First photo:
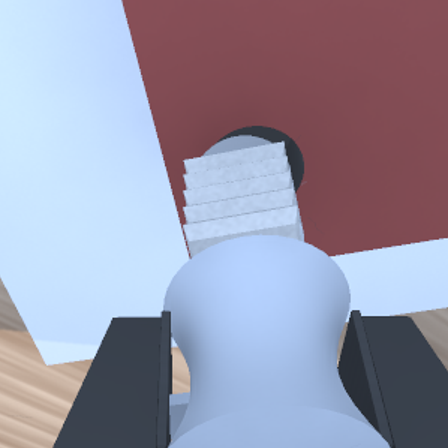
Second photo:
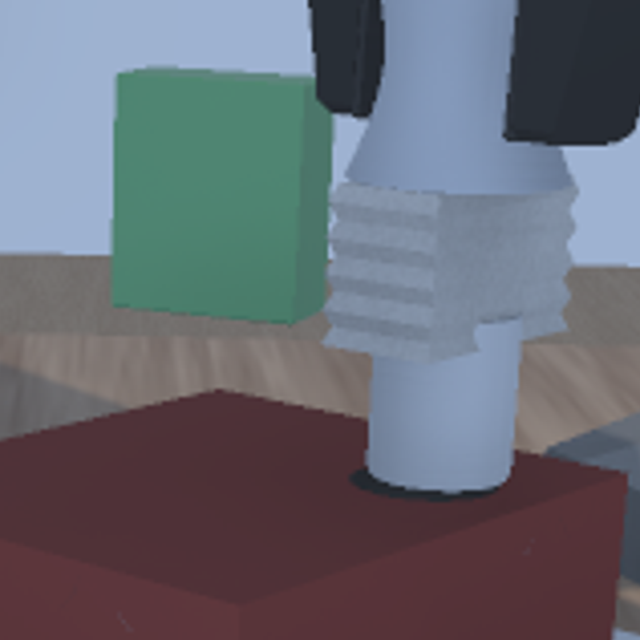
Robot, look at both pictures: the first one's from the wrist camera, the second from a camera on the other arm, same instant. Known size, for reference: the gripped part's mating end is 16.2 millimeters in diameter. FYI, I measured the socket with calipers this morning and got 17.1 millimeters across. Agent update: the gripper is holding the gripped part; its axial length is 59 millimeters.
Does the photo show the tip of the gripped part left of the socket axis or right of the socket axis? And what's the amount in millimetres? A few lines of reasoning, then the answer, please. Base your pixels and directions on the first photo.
Tip at (242, 177), socket at (253, 172)
Gap along the axis ≈ 1.4 mm
Pushed straight in, it lands at (241, 173)
Its miss has a component of 11.9 px left
Scale that way ≈ 5.94 px/mm
Offset = 11.9 / 5.94 = 2.0 mm
Answer: Left, 2.0 mm
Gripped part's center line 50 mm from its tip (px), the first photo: (267, 412)
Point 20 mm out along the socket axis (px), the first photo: (262, 244)
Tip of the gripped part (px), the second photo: (438, 473)
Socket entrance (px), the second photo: (424, 481)
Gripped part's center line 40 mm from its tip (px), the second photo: (462, 111)
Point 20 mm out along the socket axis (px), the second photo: (435, 307)
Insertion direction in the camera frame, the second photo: [-0.02, 0.94, 0.33]
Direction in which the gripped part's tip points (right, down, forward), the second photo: [-0.02, 0.94, 0.33]
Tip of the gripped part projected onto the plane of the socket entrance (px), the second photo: (437, 485)
